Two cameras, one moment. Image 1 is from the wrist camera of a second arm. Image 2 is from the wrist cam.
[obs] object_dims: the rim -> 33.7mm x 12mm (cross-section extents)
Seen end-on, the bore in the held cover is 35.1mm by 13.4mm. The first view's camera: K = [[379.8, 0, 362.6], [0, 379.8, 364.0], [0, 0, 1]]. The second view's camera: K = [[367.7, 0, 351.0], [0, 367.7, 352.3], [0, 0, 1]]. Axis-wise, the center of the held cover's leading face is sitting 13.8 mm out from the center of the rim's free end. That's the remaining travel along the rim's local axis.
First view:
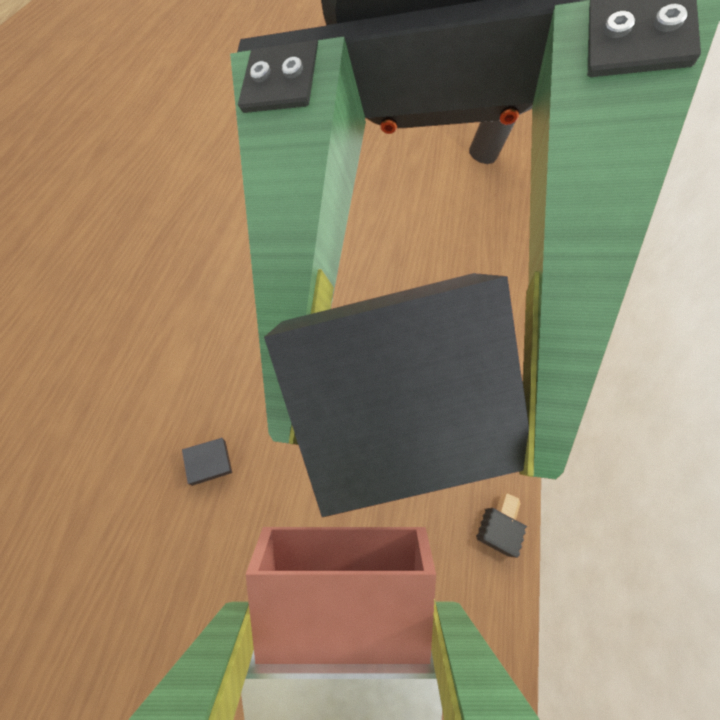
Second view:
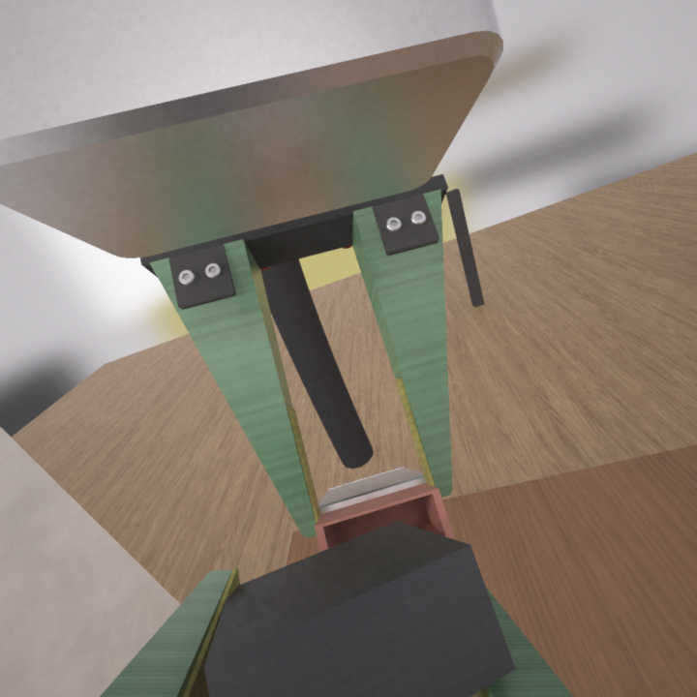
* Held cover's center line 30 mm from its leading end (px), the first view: x=384, y=321
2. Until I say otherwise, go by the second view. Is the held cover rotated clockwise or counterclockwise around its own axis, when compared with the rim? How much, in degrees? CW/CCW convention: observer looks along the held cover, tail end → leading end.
Counterclockwise, 2°
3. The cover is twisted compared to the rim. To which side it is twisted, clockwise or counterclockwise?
Counterclockwise
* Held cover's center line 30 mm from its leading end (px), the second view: x=364, y=655
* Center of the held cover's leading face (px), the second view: x=329, y=592
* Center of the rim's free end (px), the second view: x=384, y=531
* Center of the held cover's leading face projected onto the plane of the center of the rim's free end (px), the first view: x=416, y=528
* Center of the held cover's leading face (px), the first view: x=419, y=469
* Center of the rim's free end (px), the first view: x=342, y=548
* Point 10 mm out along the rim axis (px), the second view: x=387, y=540
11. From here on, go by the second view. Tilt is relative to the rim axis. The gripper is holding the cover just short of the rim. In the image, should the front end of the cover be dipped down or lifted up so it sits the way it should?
up
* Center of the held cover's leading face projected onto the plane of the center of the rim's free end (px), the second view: x=333, y=573
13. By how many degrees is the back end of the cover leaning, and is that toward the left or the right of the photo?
13°, toward the right.
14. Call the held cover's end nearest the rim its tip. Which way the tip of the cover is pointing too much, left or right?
It points too much to the left.
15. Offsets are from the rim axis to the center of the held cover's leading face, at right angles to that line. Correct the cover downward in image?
No
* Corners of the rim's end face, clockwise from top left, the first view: x=262, y=527, x=425, y=527, x=436, y=574, x=245, y=574
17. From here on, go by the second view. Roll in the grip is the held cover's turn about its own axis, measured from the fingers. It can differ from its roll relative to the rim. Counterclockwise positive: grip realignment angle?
-17°
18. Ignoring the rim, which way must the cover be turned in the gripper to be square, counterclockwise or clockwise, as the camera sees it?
It must be turned clockwise in the gripper.
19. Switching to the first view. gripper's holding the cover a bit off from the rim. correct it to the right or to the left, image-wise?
to the left
